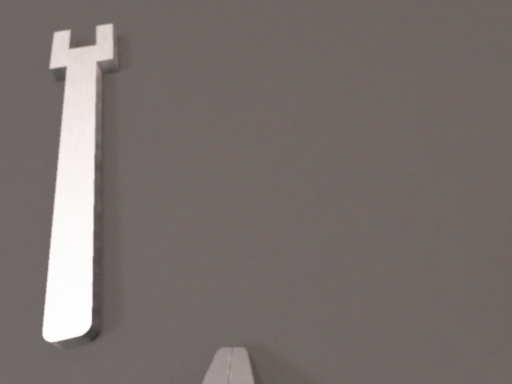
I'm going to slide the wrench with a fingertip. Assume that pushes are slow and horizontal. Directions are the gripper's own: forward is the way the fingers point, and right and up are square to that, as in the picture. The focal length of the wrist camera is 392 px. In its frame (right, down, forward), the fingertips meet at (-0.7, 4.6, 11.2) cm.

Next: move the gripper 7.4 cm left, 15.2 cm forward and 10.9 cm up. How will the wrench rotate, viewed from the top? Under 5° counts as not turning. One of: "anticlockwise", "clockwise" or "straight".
straight

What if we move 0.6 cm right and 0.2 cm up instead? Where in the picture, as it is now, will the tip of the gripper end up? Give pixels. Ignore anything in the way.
(254, 345)
